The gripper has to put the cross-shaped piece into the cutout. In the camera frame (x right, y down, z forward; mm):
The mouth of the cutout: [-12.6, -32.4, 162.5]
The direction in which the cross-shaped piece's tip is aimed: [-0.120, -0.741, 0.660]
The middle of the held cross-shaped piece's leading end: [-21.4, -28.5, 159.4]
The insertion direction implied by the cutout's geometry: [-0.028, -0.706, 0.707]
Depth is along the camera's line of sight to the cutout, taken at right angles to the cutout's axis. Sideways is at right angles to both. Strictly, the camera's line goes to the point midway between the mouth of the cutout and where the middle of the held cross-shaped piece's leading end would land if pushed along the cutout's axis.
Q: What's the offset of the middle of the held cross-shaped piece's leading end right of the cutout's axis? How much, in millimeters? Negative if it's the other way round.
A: -8.8
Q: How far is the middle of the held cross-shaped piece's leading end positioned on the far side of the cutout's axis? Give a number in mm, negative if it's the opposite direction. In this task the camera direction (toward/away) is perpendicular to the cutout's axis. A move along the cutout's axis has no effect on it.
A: 1.8
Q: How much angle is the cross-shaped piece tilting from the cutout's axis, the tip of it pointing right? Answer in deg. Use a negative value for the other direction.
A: -5.7
